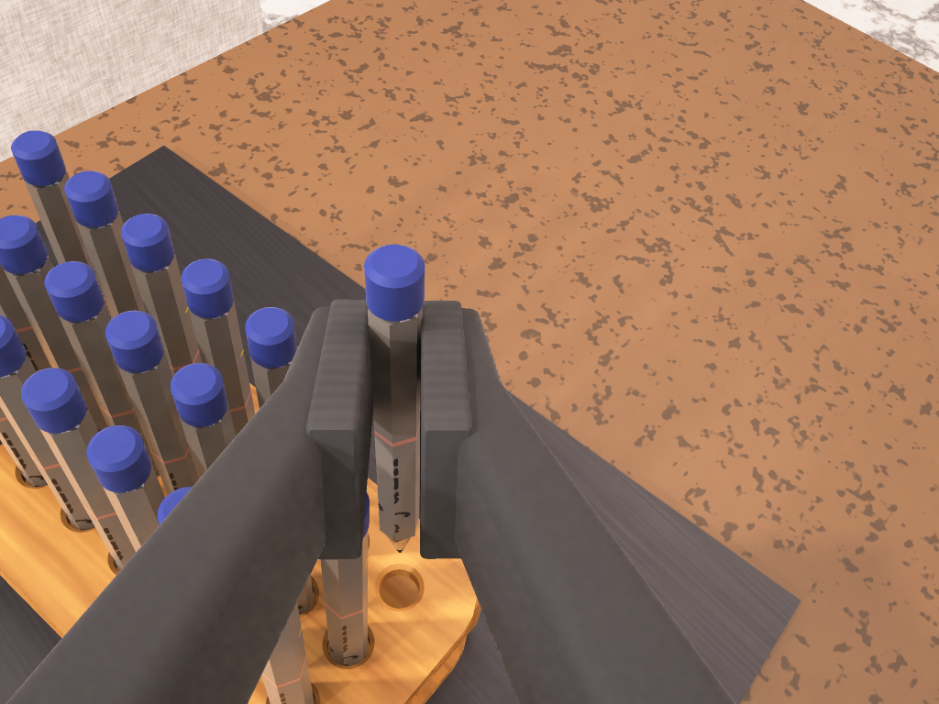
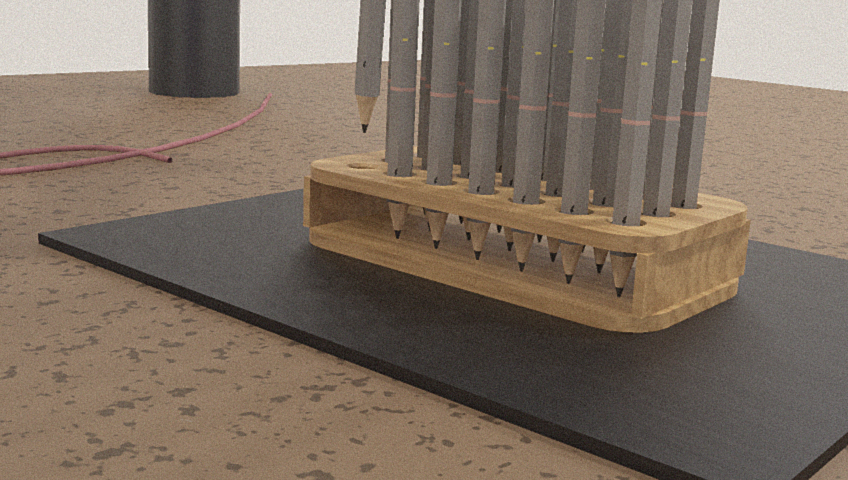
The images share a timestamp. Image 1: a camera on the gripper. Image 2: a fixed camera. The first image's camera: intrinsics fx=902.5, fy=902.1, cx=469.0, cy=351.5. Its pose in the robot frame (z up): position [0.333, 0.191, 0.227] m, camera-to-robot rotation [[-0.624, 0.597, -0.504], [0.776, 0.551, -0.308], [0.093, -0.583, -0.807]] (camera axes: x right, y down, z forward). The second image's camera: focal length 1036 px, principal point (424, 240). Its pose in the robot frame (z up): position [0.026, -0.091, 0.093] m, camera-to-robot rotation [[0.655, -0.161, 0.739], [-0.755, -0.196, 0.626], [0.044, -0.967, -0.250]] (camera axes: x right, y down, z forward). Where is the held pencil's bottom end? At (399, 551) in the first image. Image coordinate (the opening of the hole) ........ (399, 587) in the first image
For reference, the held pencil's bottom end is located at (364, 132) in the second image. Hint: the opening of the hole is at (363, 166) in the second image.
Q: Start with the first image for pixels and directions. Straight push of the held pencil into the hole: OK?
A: No. Swing the held pencil's upper end 2° right and 3° closer to the camera, pivoting on its lower end. Shift the held pencil 0.5 mm right and 3.6 mm closer to the camera. Then slide it straight in.
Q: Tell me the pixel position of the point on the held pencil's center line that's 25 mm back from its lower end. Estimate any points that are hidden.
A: (398, 493)
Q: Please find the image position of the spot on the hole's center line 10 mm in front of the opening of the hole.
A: (400, 569)
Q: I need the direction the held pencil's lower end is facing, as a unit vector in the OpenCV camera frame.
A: [-0.05, 0.62, 0.78]
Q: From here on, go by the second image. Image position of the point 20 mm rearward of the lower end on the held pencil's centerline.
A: (368, 71)
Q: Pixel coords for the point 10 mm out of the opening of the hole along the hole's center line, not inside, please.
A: (363, 136)
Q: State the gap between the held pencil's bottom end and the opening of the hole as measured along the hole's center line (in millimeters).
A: 11.7
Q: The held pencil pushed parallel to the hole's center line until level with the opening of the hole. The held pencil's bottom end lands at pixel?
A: (363, 168)
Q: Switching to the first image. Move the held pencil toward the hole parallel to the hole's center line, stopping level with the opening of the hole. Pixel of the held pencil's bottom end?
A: (398, 571)
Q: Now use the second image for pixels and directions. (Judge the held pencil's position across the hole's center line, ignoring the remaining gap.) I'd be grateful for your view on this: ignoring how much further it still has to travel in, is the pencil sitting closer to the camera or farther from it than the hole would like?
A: closer
